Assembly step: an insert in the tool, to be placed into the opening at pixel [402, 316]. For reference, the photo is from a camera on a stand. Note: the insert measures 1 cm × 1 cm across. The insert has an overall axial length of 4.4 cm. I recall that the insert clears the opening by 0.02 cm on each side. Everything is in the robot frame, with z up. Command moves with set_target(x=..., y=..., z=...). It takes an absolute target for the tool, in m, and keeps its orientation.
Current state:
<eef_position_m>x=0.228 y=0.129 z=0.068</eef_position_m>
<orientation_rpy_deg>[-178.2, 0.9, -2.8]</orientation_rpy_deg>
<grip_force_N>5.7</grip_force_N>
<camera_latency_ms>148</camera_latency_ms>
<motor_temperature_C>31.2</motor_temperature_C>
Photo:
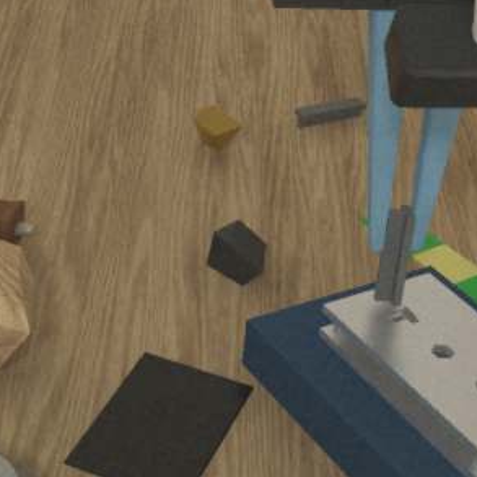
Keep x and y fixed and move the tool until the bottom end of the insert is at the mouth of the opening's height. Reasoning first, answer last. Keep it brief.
Now at x=0.228 y=0.129 z=0.068
Move by x=0.000 y=0.000 z=-0.002
x: 0.228 + 0.000 = 0.228
y: 0.129 + 0.000 = 0.129
z: 0.068 - 0.002 = 0.066
So: set_target(x=0.228, y=0.129, z=0.066)
